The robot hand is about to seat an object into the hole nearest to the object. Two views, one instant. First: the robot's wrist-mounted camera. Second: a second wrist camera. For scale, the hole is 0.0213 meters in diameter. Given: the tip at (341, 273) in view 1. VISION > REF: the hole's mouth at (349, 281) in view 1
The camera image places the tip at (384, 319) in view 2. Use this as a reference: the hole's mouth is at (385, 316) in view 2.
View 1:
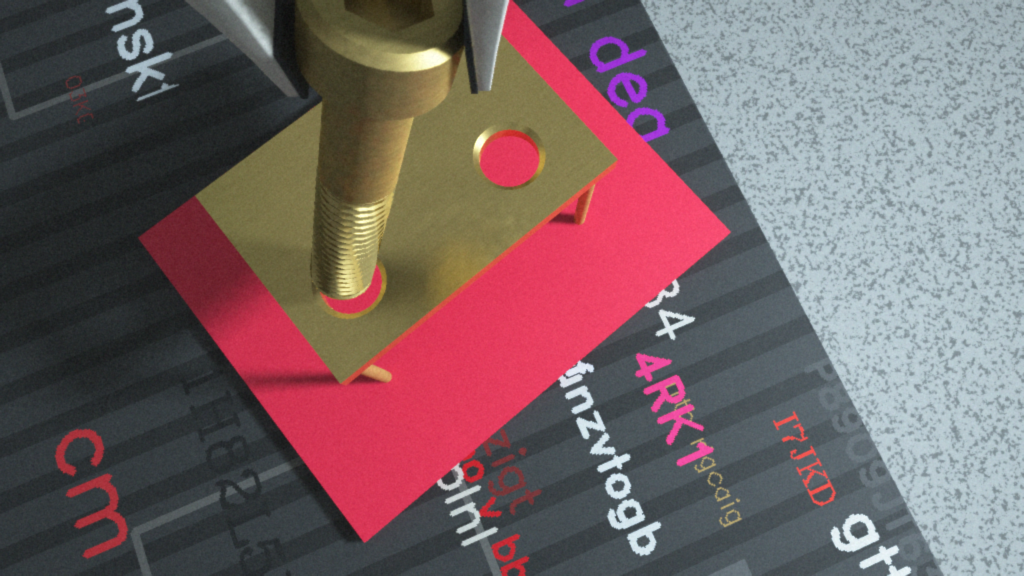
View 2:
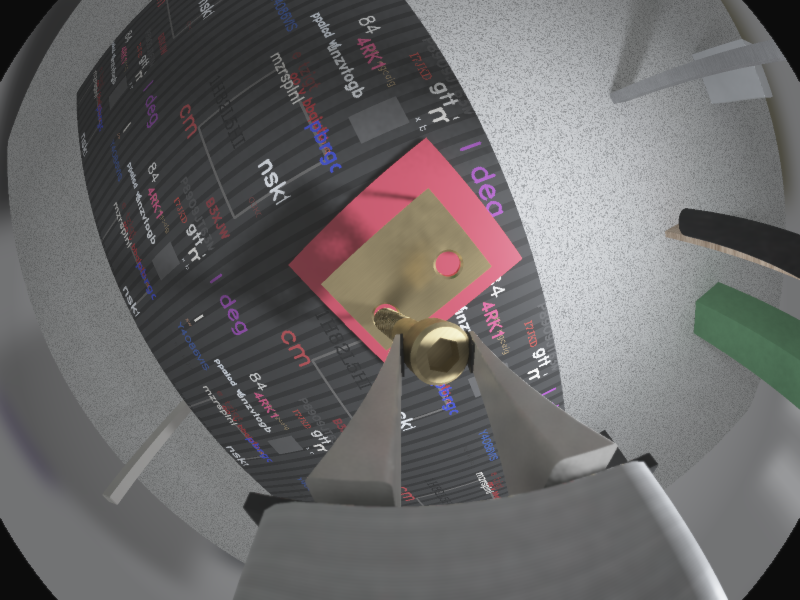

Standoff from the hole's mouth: 8.5 mm
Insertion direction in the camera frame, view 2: [0.01, -0.32, 0.95]
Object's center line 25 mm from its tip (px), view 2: (392, 324)
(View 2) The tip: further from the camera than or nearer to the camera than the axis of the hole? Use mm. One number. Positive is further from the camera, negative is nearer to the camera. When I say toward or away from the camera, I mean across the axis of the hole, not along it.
-0.8
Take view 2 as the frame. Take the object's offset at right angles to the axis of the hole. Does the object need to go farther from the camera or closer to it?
Farther from the camera, by 0.8 mm.
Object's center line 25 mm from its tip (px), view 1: (347, 236)
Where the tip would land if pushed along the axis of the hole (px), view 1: (347, 279)
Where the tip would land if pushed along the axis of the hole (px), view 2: (385, 315)
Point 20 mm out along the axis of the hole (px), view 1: (332, 267)
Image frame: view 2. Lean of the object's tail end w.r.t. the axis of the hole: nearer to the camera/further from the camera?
Nearer
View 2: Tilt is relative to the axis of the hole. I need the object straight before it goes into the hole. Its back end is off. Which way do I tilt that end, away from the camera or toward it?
Away from the camera.
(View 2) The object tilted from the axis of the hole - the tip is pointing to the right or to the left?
Left
